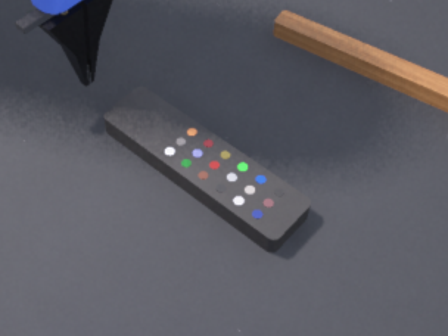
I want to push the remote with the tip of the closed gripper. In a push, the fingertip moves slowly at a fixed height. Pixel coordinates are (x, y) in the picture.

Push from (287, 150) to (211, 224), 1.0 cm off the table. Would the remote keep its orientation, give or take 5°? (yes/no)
no
